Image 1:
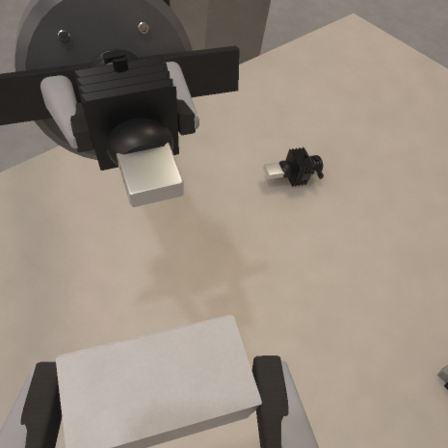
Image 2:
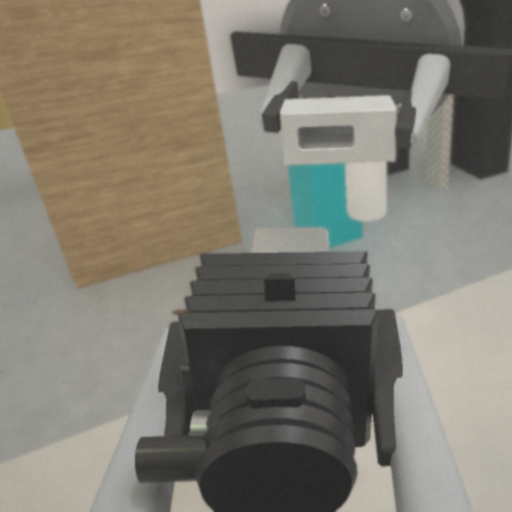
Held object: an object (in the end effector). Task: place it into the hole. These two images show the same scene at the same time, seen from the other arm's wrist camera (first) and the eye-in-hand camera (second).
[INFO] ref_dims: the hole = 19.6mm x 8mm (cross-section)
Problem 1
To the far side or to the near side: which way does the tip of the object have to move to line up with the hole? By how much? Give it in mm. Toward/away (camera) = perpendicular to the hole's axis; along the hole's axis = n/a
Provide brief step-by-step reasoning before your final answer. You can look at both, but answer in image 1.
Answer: Image 1: tip at (157, 195), hole at (167, 341)
Image 2: tip at (292, 238), hole at (326, 137)
Let g be the gap along the axis, d the offset away from image 1's camera, and s the offset to the right in image 1
s ≈ 7.5 mm
In image 1 it looks 46.4 mm out along the axis: 0.95 g - 0.3 d + 0.01 s = 46.4
In image 2 it looks 26.4 mm out along the axis: 0.28 g + 0.96 d - 0.03 s = 26.4
Solving: g = 52.7 mm, d = 12.4 mm
=> Near side, 12.4 mm
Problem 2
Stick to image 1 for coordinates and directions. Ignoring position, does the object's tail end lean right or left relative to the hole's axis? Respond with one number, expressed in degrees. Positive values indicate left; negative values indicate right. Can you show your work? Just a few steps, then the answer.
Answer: Tip at (157, 195)
50 mm back along its center line: (124, 98)
If it were straight, that would be at (129, 92)
The difference has a component of 5.7 px left
At about 2.63 px/mm, that's 5.7 / 2.63 = 2.2 mm
Its tail end leans asin(2.2 / 50) = 3° that way, so its tip points right
=> 3
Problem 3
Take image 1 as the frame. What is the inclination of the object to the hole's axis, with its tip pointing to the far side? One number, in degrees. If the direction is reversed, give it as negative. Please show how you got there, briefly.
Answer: Tip at (157, 195)
50 mm back along its center line: (124, 98)
If it were straight, that would be at (129, 92)
The difference has a component of 4.9 px to the far side
At about 2.17 px/mm, that's 4.9 / 2.17 = 2.3 mm
Its tail end leans asin(2.3 / 50) = 3° that way, so its tip points to the near side
=> -3
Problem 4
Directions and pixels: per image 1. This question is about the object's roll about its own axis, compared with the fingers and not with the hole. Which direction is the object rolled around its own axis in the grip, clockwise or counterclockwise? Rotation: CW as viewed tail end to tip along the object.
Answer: Clockwise
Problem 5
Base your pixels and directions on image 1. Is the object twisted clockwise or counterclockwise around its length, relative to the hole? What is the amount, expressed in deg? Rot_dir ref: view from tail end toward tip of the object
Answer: Clockwise, 3 degrees
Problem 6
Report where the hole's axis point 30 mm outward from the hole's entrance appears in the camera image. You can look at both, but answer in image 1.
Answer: (142, 239)
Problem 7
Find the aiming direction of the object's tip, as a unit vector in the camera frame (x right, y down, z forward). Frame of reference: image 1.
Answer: [0.31, 0.82, -0.48]
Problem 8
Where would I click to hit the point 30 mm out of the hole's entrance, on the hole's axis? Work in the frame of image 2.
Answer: (325, 167)
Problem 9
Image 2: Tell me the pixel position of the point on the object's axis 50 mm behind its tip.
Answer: (282, 391)
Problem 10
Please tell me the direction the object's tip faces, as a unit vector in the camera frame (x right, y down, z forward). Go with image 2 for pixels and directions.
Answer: [-0.04, -0.47, 0.88]
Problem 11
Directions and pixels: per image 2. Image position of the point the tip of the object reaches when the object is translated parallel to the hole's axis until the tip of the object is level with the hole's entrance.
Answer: (302, 169)
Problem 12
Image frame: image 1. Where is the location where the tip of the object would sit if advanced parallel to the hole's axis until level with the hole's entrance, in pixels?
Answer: (199, 346)
